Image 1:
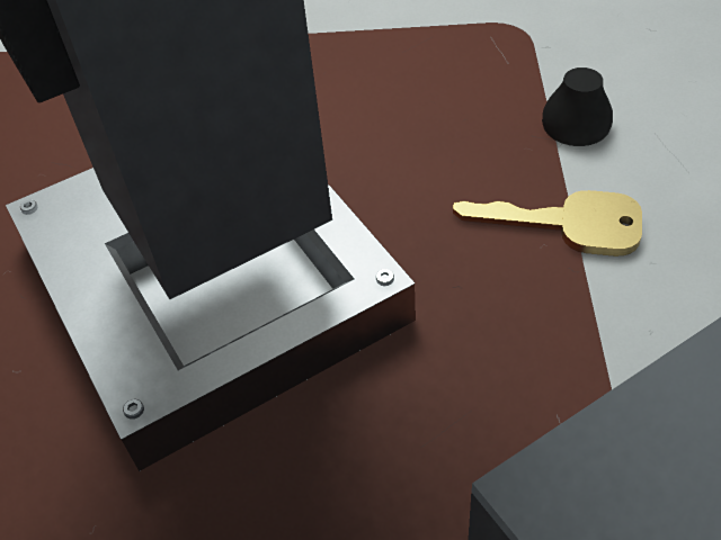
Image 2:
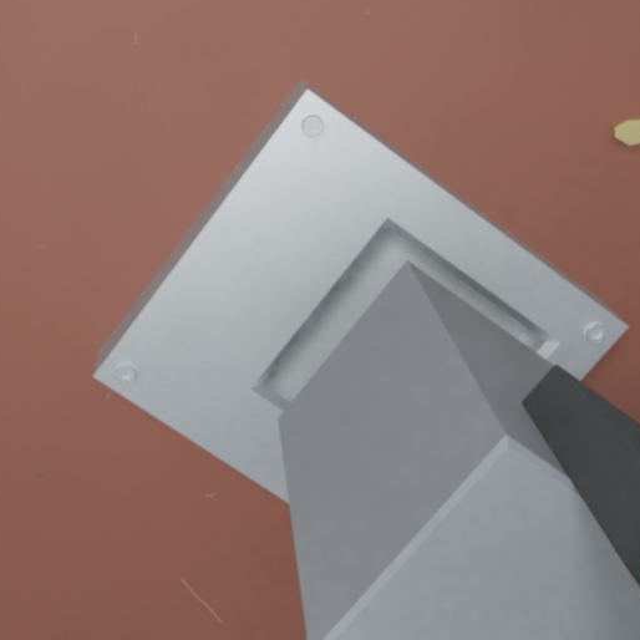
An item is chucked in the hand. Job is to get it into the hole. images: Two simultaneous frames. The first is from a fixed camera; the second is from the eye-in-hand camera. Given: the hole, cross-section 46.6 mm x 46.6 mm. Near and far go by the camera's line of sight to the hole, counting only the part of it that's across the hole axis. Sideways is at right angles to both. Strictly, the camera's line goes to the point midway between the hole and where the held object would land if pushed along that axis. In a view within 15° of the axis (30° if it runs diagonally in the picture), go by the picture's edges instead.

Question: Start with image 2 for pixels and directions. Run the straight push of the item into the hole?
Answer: No. Move the item 1.2 mm further from the camera. Then slide it straight in.
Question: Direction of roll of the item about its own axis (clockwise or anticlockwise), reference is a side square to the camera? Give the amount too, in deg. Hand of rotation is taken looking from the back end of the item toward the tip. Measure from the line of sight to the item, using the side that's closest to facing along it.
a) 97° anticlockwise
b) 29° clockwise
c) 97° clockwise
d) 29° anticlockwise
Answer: d
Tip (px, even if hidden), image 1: (215, 207)
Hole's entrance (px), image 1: (225, 260)
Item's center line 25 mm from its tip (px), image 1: (194, 132)
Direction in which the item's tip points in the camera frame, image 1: [0.06, 0.64, 0.76]
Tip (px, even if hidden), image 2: (421, 395)
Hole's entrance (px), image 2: (404, 365)
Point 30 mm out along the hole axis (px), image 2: (429, 423)
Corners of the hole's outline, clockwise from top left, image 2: (389, 229), (548, 344), (419, 491), (262, 387)
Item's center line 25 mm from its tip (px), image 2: (445, 449)
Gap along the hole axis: 19.3 mm
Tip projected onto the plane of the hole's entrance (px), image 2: (406, 360)
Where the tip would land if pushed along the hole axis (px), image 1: (229, 257)
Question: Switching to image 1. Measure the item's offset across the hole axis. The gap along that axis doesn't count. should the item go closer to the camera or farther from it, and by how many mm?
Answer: closer to the camera, 0.9 mm
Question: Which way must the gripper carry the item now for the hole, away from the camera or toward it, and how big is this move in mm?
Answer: Toward the camera, 0.9 mm.
